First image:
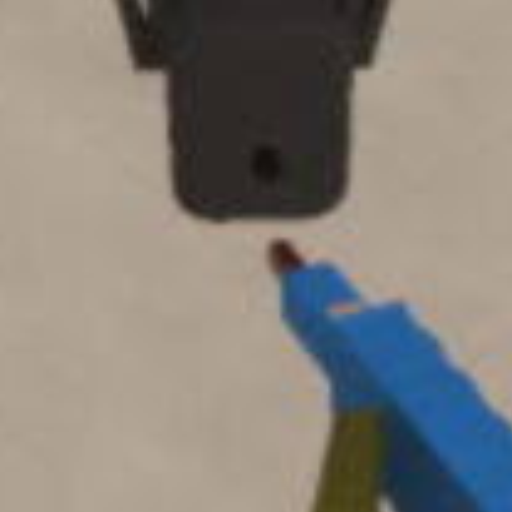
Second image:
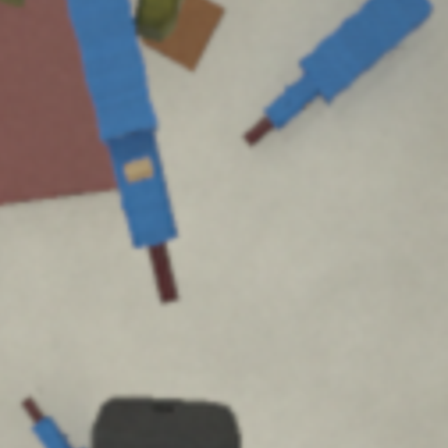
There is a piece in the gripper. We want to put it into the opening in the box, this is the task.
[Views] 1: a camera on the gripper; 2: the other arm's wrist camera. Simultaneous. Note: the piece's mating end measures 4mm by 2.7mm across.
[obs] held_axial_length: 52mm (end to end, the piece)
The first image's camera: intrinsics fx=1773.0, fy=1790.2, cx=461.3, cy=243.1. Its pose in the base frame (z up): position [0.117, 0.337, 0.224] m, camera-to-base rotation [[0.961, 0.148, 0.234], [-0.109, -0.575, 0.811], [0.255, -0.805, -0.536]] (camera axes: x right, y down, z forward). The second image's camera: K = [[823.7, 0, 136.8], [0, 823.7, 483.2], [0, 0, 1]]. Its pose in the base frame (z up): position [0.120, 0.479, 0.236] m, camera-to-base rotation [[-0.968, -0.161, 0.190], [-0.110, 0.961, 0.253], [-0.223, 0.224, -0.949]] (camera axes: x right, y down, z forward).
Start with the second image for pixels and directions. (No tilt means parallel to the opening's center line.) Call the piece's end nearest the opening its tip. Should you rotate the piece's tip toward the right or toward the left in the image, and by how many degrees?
Toward the left, 17.2°
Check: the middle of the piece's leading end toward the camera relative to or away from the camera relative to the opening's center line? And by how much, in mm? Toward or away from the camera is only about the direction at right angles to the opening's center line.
Away, 2 mm
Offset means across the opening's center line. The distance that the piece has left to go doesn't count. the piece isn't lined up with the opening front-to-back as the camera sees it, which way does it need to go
forward, toward the camera
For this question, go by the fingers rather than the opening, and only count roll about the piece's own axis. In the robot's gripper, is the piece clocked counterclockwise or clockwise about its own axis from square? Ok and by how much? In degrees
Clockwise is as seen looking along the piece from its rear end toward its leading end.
Hard to tell from this view: probably between 21.0 deg clockwise and 14.0 deg counterclockwise. A closer look or another angle would help.
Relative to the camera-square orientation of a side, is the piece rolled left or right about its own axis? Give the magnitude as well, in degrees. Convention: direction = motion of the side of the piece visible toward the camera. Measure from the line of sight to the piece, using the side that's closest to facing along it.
Hard to tell from this view: probably between 27.0 deg left and 29.0 deg right. A closer look or another angle would help.
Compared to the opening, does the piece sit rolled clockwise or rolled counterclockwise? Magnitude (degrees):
Unclear from this view: somewhere between 11.0 deg clockwise and 24.0 deg counterclockwise. I'd look again from closer, or from another side.
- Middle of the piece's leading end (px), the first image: (278, 255)
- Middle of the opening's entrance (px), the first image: (267, 165)
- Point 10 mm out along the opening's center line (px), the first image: (274, 212)
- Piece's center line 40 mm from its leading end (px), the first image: (459, 481)
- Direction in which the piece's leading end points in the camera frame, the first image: [-0.45, -0.46, 0.76]
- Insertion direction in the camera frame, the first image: [-0.17, -0.52, 0.84]
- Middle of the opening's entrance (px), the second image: (163, 408)
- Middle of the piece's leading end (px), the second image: (170, 301)
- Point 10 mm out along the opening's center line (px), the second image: (168, 335)
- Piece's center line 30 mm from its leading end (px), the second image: (113, 62)
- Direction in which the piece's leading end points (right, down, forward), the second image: [0.25, 0.92, 0.32]
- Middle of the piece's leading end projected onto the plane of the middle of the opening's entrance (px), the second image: (163, 404)
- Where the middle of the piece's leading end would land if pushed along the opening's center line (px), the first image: (267, 184)
